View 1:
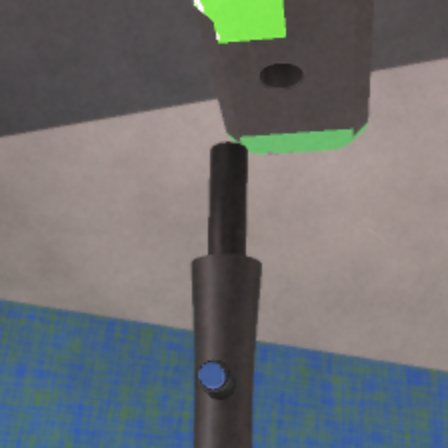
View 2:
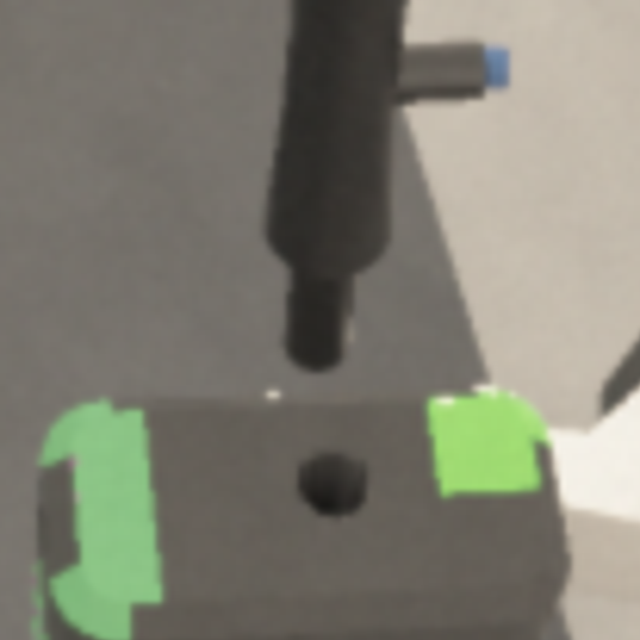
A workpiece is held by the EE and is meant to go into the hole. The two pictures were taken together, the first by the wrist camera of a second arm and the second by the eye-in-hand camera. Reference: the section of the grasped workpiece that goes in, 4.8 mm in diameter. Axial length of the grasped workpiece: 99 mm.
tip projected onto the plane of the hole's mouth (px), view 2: [302, 404]
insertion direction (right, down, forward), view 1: [0.00, -0.97, 0.23]
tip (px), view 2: [316, 346]

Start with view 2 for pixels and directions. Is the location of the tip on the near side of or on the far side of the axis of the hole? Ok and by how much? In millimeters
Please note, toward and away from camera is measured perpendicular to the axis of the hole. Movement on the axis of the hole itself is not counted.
far side, 6.0 mm

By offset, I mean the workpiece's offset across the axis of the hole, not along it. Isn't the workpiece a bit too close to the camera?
No
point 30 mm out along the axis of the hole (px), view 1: [285, 303]

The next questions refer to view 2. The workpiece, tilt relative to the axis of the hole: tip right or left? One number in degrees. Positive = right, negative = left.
4

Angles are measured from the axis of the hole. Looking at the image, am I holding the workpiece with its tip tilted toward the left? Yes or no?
No
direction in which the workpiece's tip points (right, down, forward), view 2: [-0.05, 0.40, 0.91]
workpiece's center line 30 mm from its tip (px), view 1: [224, 382]
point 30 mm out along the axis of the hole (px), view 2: [391, 265]
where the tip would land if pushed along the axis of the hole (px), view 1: [228, 89]
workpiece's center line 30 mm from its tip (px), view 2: [340, 87]
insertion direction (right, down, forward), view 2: [-0.11, 0.38, 0.92]

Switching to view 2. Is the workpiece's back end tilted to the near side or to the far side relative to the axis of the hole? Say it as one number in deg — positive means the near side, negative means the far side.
-1
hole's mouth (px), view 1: [281, 77]

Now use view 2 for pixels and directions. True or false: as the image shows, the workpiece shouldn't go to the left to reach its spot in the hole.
True

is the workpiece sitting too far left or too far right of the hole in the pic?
too far left
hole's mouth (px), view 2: [334, 483]
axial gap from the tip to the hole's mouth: 8.6 mm
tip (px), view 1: [229, 149]

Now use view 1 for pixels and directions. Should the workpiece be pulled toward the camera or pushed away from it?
pulled

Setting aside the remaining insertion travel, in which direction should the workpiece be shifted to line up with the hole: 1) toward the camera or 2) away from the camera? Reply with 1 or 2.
1
